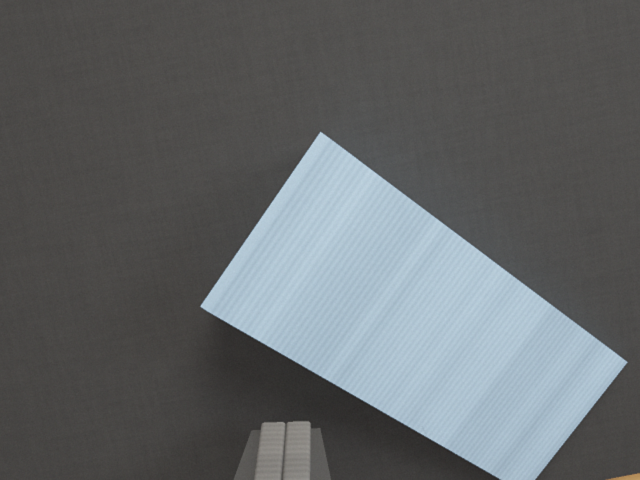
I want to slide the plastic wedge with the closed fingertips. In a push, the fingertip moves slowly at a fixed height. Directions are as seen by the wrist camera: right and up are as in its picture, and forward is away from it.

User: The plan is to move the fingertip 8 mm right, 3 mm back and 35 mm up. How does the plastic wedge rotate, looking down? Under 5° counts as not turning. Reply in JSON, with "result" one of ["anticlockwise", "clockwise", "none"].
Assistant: {"result": "clockwise"}

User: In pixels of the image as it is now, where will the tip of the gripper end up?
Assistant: (316, 316)

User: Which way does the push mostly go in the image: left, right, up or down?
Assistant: up

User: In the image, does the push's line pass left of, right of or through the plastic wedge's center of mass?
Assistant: Left of it

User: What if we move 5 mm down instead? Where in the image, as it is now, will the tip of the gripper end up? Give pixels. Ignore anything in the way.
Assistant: (287, 463)

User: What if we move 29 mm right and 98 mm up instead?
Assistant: (396, 72)
